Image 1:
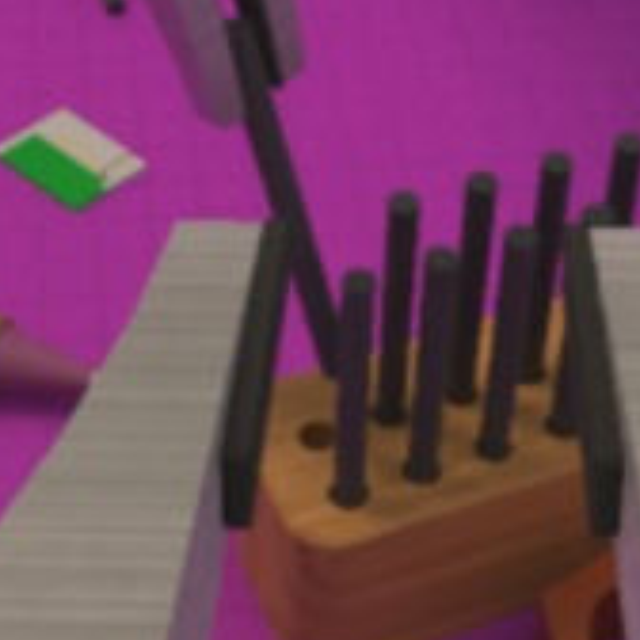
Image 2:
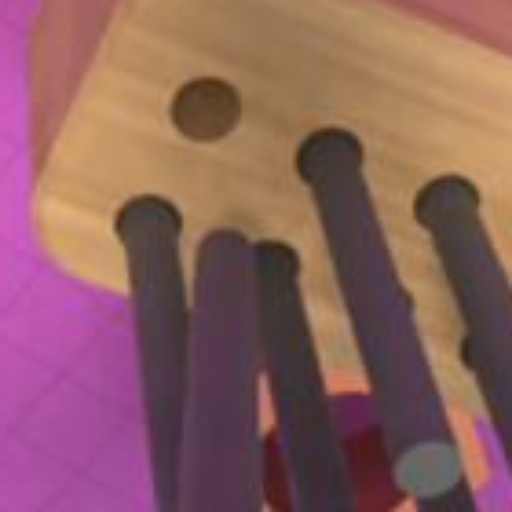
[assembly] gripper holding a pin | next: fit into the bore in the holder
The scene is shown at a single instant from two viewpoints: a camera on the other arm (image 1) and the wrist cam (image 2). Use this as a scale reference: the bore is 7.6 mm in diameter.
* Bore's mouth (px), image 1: (317, 436)
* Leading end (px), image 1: (336, 368)
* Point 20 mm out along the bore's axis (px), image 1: (319, 363)
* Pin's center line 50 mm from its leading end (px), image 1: (269, 147)
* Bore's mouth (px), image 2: (206, 110)
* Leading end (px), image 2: (224, 256)
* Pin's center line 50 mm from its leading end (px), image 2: (220, 479)
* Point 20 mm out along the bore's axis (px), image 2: (226, 205)
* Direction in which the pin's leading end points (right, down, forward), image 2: [0.02, -0.44, 0.90]
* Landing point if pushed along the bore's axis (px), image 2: (202, 148)
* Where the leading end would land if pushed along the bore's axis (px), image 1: (333, 449)

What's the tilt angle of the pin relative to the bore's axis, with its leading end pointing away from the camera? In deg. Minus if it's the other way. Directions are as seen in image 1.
-3.9

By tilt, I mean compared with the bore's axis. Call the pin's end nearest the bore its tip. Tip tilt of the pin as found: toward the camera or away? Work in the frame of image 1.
As found, the tip is tilted 3.9° toward the camera.

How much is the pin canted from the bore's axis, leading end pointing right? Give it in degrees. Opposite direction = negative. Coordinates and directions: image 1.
+14.3

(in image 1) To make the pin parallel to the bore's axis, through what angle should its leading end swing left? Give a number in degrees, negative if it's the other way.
+14.3

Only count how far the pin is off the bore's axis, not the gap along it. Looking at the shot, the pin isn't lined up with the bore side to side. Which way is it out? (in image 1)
Right

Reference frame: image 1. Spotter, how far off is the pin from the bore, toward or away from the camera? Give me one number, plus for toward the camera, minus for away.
+3.2 mm

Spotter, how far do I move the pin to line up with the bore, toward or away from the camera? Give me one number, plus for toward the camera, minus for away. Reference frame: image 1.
-3.2 mm

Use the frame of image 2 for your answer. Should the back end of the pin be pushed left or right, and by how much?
Right, 3.8°

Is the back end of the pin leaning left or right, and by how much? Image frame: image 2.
Left, 3.8°
